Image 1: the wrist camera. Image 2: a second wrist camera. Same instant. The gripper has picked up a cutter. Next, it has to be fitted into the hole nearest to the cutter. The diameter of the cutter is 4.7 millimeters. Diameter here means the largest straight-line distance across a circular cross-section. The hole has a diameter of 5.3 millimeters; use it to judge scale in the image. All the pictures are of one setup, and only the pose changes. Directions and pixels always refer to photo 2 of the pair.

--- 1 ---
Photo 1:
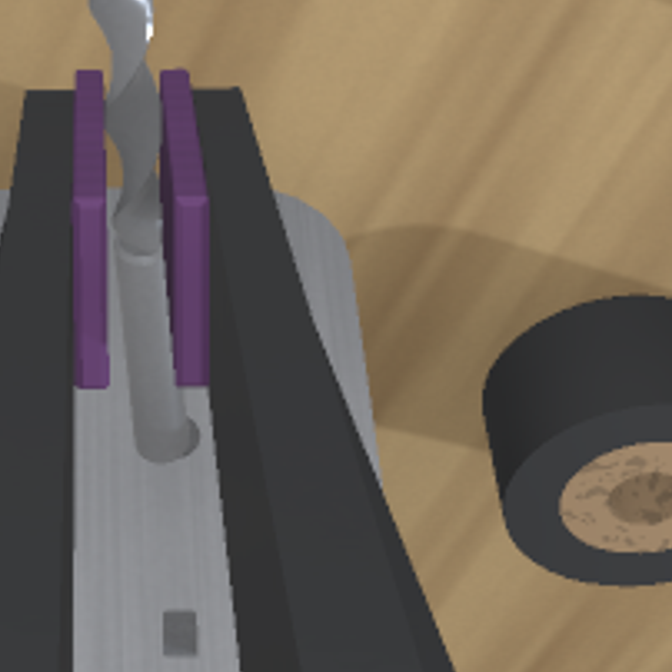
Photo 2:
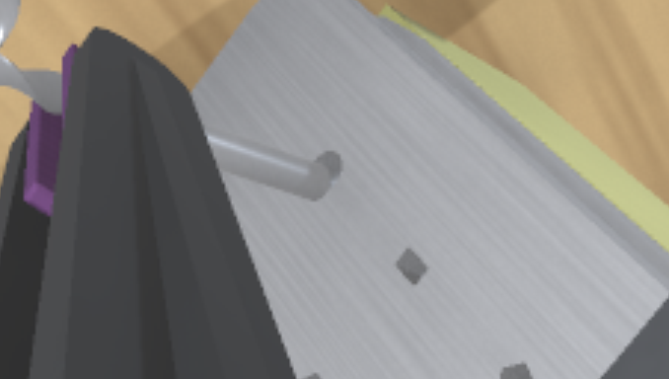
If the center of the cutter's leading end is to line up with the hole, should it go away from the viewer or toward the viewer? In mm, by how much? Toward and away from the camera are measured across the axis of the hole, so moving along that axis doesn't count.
3.0 mm away
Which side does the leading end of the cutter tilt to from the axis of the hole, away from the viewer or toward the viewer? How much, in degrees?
2.4° away
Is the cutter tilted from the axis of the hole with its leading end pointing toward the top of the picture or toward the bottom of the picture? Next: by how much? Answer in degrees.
4.4° up
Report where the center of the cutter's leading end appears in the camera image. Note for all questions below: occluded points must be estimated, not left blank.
[318, 183]

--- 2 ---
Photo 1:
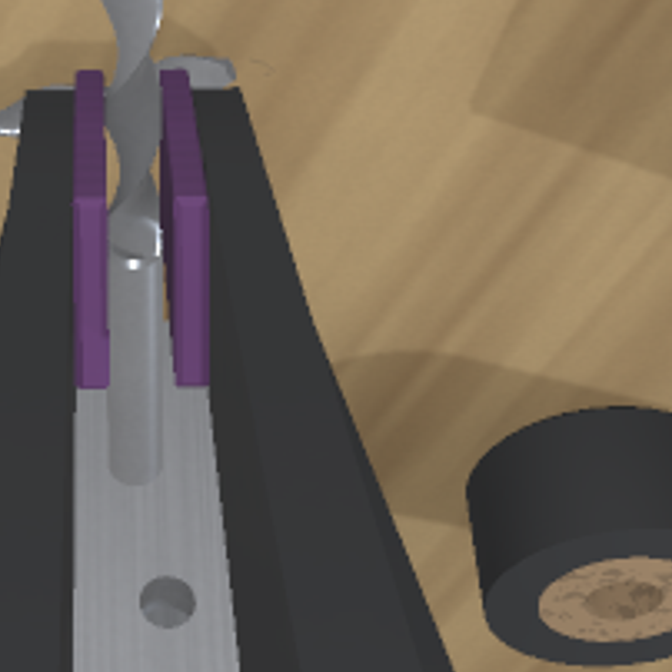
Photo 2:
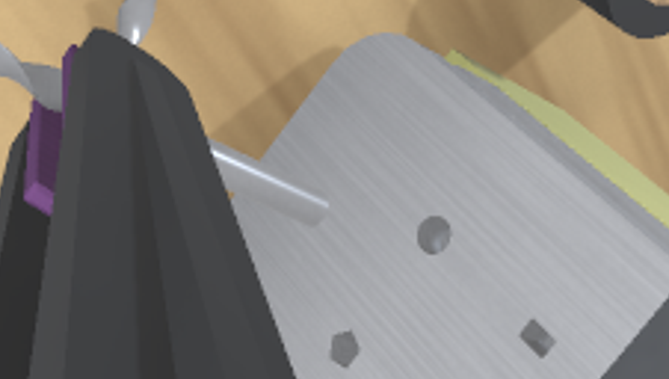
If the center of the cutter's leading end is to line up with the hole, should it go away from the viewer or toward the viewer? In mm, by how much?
1.8 mm toward
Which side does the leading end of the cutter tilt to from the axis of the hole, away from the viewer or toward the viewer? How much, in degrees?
6.8° toward
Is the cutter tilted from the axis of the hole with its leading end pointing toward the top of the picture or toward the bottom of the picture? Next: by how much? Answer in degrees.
2.2° down
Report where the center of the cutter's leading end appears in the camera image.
[317, 209]
